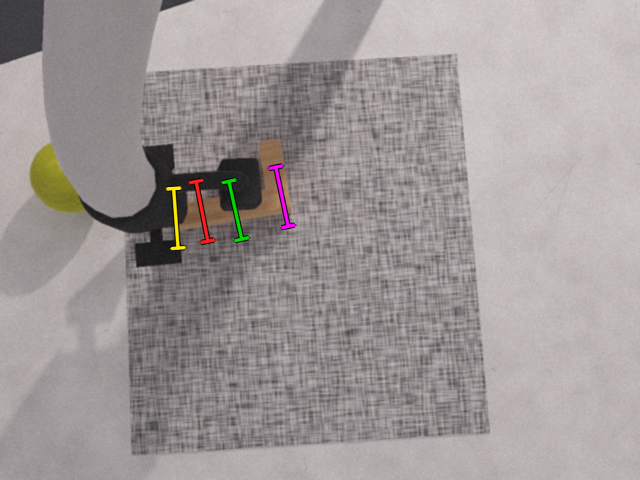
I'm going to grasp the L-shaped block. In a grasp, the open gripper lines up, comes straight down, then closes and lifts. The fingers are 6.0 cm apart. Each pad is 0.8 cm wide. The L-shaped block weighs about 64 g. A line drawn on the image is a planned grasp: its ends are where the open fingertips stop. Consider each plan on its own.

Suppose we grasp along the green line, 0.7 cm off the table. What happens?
It's held firmly, and lifts cleanly.

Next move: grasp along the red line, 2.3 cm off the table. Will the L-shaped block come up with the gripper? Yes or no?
Yes

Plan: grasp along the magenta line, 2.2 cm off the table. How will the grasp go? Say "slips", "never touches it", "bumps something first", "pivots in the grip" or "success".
bumps something first
